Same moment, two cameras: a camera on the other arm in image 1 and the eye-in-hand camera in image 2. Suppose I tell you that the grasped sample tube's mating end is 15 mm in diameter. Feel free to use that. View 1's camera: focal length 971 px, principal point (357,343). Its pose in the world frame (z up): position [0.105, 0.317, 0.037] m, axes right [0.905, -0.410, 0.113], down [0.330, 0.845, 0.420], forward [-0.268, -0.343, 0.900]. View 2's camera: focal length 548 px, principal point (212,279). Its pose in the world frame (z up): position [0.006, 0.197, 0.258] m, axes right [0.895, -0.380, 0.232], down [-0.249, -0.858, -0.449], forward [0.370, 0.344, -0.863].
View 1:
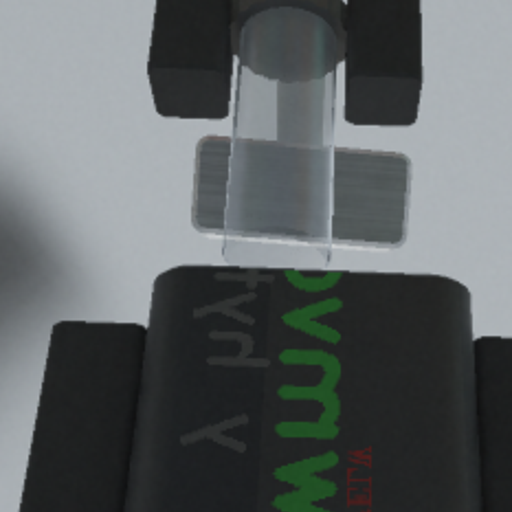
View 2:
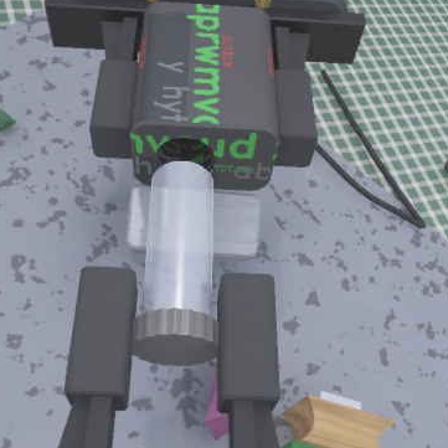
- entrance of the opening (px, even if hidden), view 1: (273,316)
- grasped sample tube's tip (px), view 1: (276,262)
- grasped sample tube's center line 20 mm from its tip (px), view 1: (283,143)
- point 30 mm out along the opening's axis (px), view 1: (283,132)
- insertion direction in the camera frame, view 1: [-0.01, 0.88, -0.47]
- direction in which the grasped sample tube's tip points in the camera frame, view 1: [-0.01, 0.90, -0.43]
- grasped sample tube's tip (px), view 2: (182,179)
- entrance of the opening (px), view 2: (185,159)
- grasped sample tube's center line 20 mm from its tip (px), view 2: (179,248)
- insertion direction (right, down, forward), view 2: [0.01, -0.86, 0.51]
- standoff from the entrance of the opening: 12.0 mm
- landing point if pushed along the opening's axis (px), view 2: (184,143)
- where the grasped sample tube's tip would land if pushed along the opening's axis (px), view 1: (271,338)
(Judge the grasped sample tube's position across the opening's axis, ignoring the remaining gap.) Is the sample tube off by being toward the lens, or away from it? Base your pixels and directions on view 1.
Away from the lens, 5.9 mm.
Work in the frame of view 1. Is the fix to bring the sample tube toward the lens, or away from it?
Toward the lens, 5.9 mm.
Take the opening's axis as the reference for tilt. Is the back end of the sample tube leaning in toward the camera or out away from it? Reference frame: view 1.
toward
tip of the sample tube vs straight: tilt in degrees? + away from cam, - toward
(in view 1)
+2.8°
